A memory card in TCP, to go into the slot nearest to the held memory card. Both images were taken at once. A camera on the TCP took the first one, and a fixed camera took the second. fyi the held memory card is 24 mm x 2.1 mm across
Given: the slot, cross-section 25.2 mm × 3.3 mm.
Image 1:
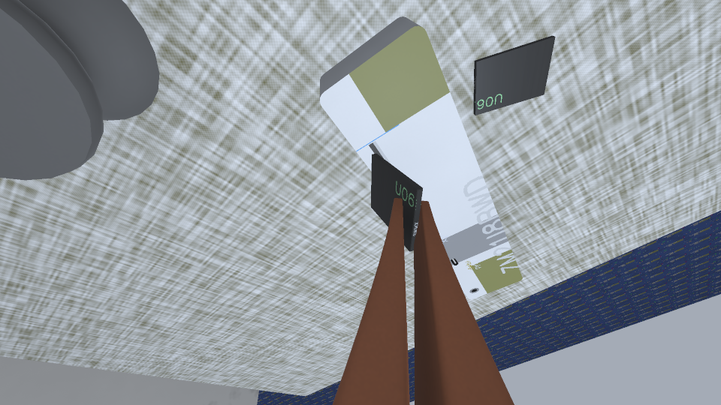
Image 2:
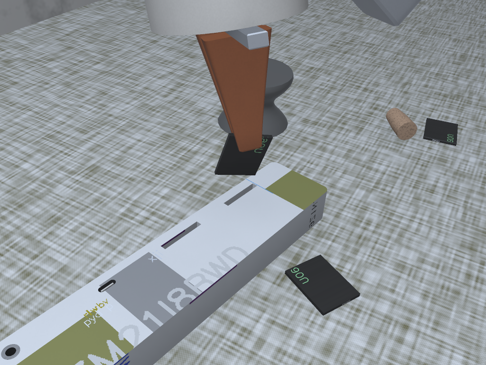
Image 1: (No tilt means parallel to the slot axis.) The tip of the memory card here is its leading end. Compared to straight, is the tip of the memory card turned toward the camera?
No

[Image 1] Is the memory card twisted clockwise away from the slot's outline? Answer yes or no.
Yes

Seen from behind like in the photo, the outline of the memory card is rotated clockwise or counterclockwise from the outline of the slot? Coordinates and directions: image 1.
clockwise

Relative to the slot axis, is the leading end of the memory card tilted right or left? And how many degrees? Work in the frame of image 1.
left, 19°

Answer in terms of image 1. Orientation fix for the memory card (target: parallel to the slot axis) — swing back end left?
yes
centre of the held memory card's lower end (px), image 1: (373, 181)
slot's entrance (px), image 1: (386, 164)
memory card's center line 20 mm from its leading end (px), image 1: (397, 204)
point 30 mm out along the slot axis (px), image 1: (402, 210)
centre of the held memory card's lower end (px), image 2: (234, 173)
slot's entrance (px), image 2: (240, 194)
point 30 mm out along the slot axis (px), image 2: (242, 149)
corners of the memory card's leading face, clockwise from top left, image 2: (214, 172), (254, 172), (255, 175), (214, 174)
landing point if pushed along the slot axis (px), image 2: (234, 187)
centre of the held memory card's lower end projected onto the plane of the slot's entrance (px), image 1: (370, 168)
